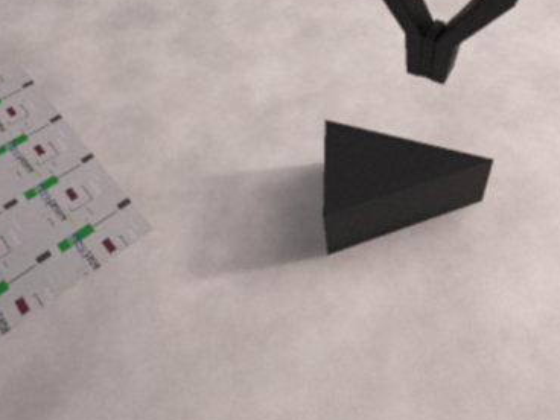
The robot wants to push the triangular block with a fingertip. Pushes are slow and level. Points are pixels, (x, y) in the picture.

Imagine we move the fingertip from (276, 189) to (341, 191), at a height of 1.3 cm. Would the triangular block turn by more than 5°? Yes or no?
No
